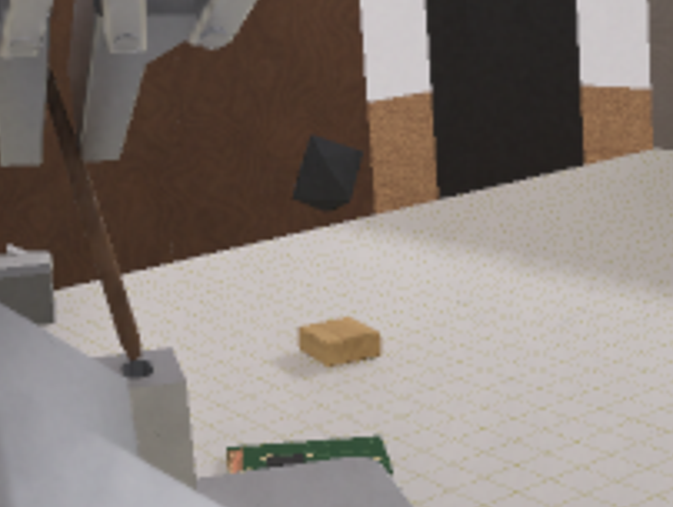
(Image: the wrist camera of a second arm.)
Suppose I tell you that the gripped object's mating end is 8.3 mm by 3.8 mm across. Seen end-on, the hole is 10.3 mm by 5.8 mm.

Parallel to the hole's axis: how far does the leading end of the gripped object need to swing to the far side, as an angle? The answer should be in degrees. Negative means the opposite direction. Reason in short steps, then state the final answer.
If it were straight, the gripped object would be seen about 72° from end-on
It's seen about 90° from end-on
Its tail end leans 90 - 72 = 18° to the far side, so its leading end points to the near side
So: 18
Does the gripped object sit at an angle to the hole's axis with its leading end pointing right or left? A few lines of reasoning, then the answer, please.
Leading end at (136, 359)
50 mm back along its center line: (59, 114)
If it were straight, that would be at (109, 100)
The difference has a component of 53.2 px left
At about 5.22 px/mm, that's 53.2 / 5.22 = 10.2 mm
Its tail end leans asin(10.2 / 50) = 12° that way, so its leading end points right
So: right
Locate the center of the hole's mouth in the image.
(137, 369)
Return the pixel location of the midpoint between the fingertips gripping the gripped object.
(55, 114)
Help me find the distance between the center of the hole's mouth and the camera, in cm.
23.3 cm
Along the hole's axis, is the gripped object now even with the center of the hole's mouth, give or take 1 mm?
yes
